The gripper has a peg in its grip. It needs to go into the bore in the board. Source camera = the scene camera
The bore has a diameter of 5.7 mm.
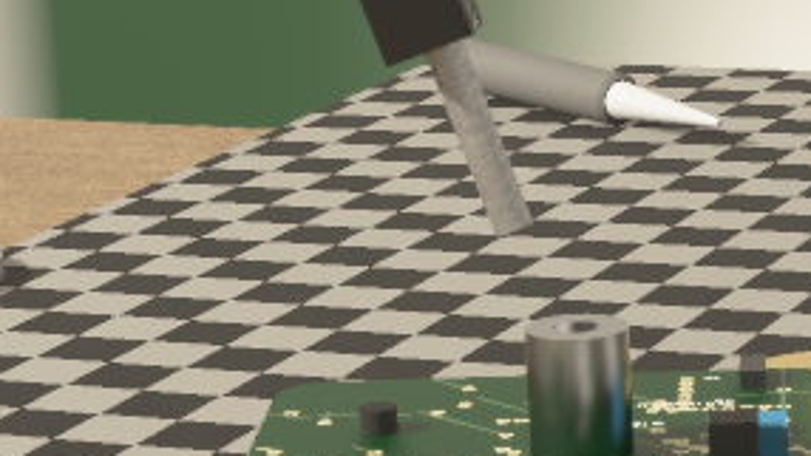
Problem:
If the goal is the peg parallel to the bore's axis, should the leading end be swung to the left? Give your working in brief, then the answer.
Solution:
Leading end at (515, 232)
20 mm back along its center line: (453, 72)
If it were straight, that would be at (507, 64)
The difference has a component of 54.0 px to the left
At about 8.62 px/mm, that's 54.0 / 8.62 = 6.3 mm
Its back end leans asin(6.3 / 20) = 18° that way, so its leading end points to the right
=> yes
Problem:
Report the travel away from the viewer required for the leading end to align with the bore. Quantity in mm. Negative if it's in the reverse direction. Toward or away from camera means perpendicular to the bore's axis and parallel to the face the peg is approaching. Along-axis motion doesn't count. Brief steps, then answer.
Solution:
Leading end at (515, 232), bore at (576, 326)
Gap along the axis ≈ 14.3 mm
Pushed straight in, it lands at (521, 349)
Its miss has a component of 20.4 px toward the viewer
Scale that way ≈ 2.11 px/mm
Offset = 20.4 / 2.11 = 9.7 mm
=> 9.7
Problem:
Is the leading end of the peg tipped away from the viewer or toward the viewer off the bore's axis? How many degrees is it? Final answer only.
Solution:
7 degrees toward
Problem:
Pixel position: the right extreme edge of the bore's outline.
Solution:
(600, 325)
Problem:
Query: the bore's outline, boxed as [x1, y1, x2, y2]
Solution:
[553, 320, 600, 332]
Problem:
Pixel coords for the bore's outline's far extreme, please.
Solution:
(576, 320)
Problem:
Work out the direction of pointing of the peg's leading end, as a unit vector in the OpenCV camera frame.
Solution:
[0.35, 0.92, 0.18]
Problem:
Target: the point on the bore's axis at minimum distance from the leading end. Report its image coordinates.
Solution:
(571, 211)
